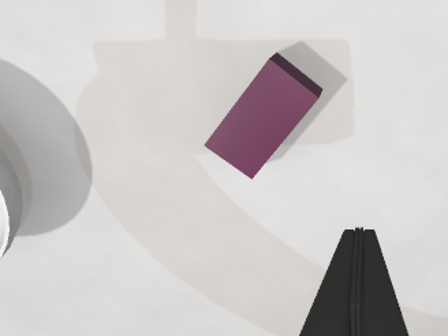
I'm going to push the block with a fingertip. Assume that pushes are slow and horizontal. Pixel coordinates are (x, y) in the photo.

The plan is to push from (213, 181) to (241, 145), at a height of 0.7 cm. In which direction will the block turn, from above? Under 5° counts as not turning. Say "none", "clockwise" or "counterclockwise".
none
